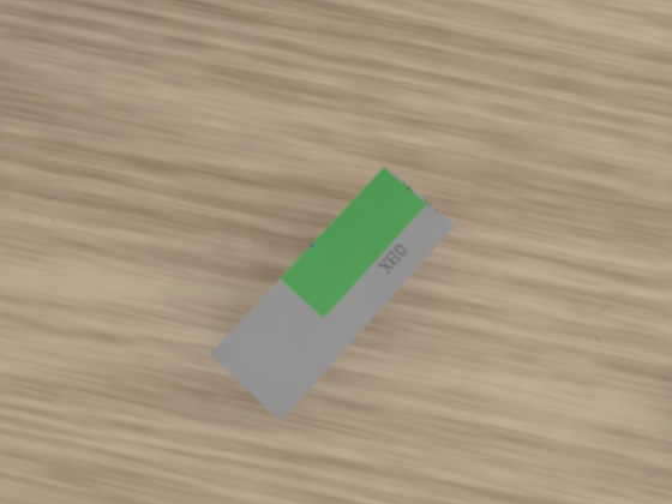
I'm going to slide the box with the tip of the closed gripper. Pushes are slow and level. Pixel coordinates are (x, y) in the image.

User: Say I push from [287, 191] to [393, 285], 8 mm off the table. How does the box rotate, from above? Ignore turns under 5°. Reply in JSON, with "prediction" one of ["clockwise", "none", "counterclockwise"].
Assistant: {"prediction": "clockwise"}
